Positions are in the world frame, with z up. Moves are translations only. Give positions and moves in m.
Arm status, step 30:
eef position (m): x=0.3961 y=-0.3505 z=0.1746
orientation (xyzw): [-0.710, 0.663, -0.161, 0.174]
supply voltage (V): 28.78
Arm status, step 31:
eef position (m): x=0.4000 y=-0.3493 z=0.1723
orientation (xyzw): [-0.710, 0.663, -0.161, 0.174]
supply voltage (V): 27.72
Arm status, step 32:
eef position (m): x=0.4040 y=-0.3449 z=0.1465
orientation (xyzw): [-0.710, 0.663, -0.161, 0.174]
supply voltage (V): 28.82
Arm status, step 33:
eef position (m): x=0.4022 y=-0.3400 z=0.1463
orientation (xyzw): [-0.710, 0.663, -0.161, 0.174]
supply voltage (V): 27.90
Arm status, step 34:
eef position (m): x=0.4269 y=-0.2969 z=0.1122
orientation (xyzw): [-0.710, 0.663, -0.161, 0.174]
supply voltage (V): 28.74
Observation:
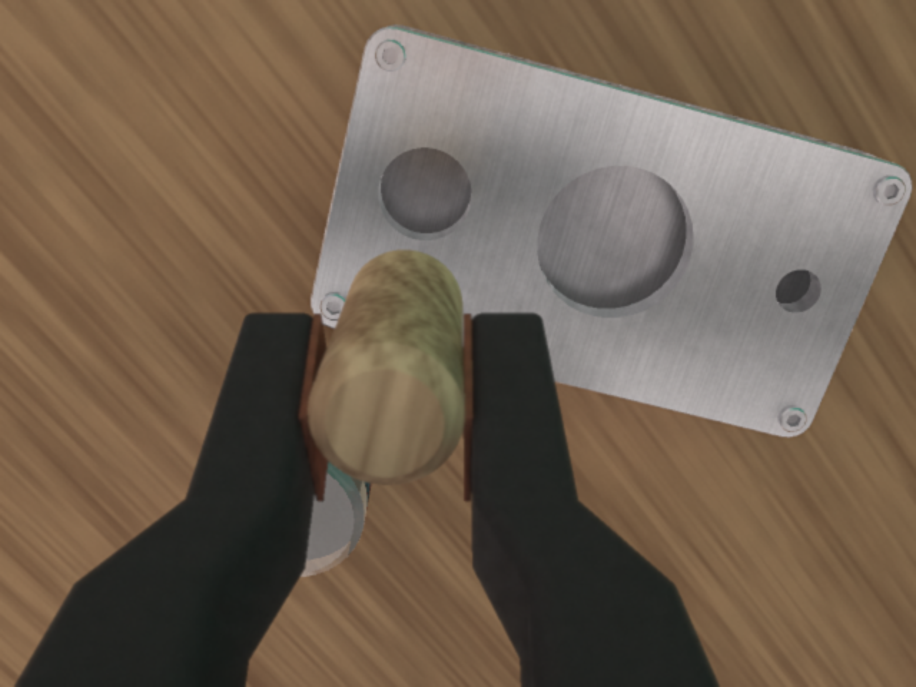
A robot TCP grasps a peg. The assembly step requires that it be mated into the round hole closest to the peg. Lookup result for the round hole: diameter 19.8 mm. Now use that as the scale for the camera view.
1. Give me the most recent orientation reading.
[-0.710, 0.663, -0.161, 0.174]
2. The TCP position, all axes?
x=0.4269 y=-0.2969 z=0.1122
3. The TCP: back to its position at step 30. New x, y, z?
x=0.3961 y=-0.3505 z=0.1746
